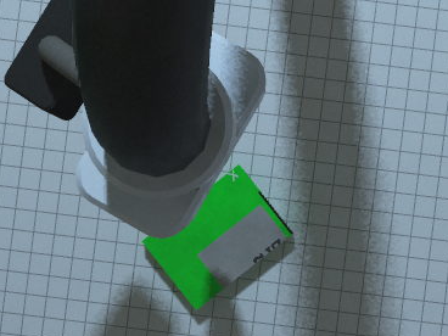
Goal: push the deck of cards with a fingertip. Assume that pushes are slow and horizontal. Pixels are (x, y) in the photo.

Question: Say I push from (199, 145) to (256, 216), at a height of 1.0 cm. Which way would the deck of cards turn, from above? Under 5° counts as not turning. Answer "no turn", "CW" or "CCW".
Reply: CW
